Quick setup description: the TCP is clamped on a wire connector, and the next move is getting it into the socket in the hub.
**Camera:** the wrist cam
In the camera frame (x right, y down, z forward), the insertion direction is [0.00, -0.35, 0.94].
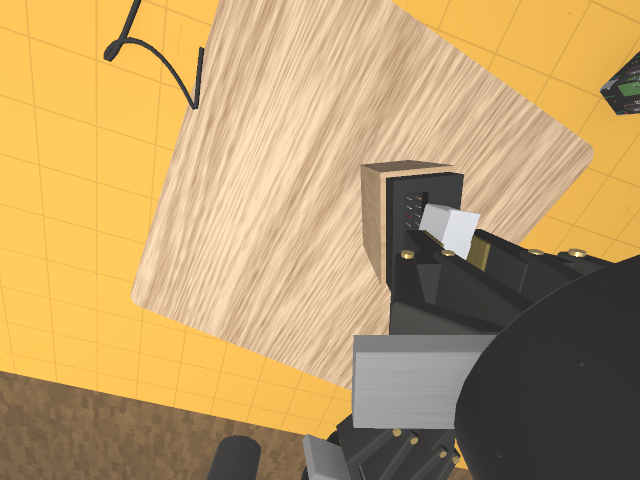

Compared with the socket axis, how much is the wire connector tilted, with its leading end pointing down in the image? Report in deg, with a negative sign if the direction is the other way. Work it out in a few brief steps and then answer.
Leading end at x=428, y=237
20 mm back along its center line: x=448, y=249
If it were straight, that would be at x=444, y=251
The difference has a component of 1.6 px up in the image
At about 1.85 px/mm, that's 1.6 / 1.85 = 0.9 mm
Its tail end leans asin(0.9 / 20) = 3° that way, so its leading end points down in the image
So: 3

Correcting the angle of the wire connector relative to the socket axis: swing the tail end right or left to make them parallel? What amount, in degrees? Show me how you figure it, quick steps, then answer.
Leading end at x=428, y=237
20 mm back along its center line: x=448, y=249
If it were straight, that would be at x=444, y=251
The difference has a component of 4.0 px right
At about 1.98 px/mm, that's 4.0 / 1.98 = 2.0 mm
Its tail end leans asin(2.0 / 20) = 6° that way, so its leading end points left
So: Left, 6°

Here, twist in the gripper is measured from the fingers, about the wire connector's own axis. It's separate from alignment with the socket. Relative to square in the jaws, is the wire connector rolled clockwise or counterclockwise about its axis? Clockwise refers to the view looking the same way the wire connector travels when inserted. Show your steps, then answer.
Across its leading end, its midline runs from x=418, y=268 to x=437, y=204
Square in the fingers, that would run from x=424, y=268 to x=432, y=204
So it's rolled about 10° clockwise
So: Clockwise

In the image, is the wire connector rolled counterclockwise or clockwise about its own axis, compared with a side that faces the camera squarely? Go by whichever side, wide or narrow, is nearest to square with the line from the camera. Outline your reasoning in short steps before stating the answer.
Across its leading end, its midline runs from x=418, y=268 to x=437, y=204
Square to the camera, that would run from x=409, y=265 to x=448, y=208
So it's rolled about 20° counterclockwise
So: Counterclockwise

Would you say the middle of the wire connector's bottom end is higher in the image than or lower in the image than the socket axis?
Lower

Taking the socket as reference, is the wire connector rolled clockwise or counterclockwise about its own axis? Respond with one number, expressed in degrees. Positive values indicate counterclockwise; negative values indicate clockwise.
-14
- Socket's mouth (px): x=415, y=221
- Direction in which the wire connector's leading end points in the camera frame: [-0.10, -0.31, 0.95]
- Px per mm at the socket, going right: 1.5
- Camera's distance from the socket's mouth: 17.6 cm
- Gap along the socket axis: 23.4 mm
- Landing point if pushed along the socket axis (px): x=413, y=225
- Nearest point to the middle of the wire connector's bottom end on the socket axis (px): x=430, y=233
